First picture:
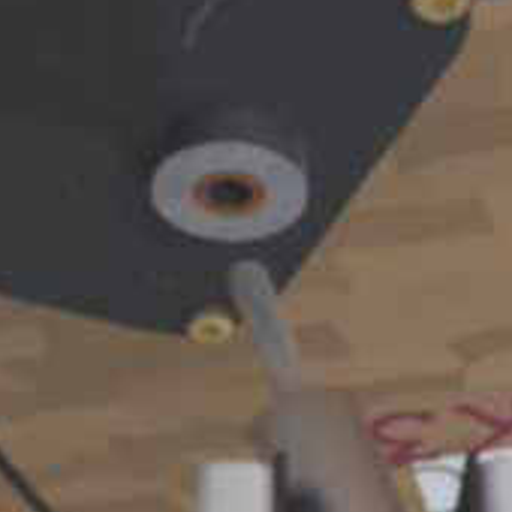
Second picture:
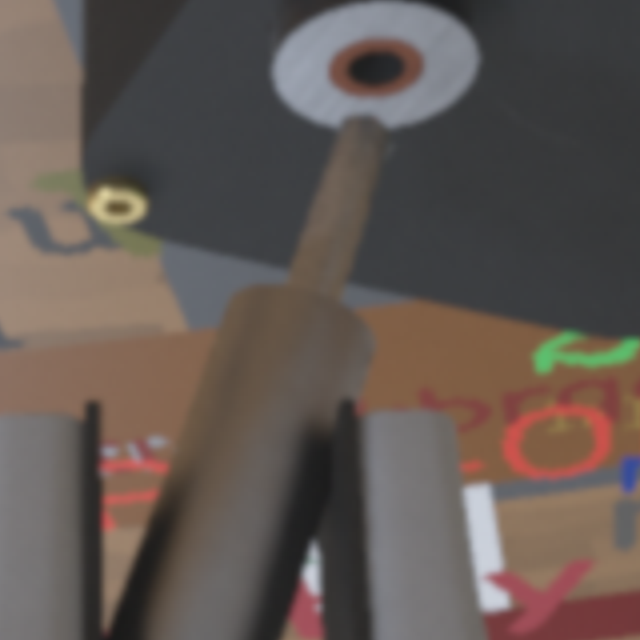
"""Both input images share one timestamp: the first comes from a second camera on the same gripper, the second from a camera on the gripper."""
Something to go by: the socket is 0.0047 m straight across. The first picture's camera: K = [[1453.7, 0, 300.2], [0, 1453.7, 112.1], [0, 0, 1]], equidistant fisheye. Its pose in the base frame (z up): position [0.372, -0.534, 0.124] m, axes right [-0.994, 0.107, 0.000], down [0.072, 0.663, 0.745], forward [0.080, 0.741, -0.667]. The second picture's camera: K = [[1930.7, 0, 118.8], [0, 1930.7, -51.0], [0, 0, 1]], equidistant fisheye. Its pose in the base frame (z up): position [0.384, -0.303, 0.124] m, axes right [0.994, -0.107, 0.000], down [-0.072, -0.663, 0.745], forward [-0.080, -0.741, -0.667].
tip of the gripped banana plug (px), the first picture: (244, 270)
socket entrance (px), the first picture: (229, 193)
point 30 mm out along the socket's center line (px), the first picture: (219, 456)
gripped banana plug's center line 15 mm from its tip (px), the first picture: (292, 392)
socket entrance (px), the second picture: (376, 68)
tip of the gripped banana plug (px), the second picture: (367, 125)
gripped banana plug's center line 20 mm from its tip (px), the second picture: (292, 352)
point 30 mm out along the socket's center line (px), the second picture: (410, 412)
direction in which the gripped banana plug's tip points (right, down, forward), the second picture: [0.33, -0.72, 0.62]
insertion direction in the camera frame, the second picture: [0.00, -0.74, 0.67]
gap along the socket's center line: 7.6 mm
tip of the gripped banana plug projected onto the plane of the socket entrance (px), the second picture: (359, 45)
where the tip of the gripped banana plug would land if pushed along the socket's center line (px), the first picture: (245, 210)

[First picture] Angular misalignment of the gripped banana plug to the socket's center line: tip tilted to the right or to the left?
left

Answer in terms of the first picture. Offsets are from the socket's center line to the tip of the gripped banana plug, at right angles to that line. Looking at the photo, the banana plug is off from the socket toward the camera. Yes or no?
No

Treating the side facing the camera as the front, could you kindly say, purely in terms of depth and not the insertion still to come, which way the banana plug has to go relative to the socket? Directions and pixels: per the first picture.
Toward the front

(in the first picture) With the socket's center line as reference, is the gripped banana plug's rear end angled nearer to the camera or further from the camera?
nearer

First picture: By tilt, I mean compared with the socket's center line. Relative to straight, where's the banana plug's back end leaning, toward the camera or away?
It's leaning toward the camera.

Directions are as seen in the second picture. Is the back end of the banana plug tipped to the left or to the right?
left

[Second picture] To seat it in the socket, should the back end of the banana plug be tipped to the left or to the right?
right

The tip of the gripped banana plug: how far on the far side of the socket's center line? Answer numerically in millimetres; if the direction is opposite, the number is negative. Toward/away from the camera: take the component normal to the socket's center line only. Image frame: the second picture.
-3.0
